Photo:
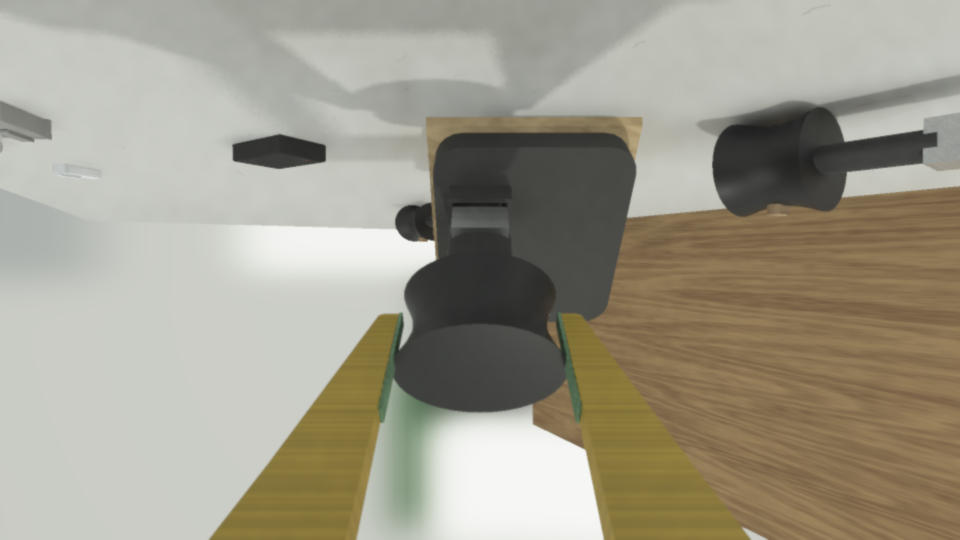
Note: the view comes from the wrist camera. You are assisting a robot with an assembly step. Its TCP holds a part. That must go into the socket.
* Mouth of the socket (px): [479, 219]
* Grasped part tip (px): [479, 221]
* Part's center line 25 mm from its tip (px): [479, 266]
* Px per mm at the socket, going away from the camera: 2.4
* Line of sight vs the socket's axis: 33.9 degrees
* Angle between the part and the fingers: 7.9 degrees
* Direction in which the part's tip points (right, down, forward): [0.00, -0.64, 0.77]
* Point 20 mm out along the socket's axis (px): [479, 253]
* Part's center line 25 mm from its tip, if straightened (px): [479, 266]
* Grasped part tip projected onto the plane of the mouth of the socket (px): [479, 219]

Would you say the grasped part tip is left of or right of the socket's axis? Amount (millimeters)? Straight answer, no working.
0.0 mm
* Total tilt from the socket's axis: 0.0 degrees
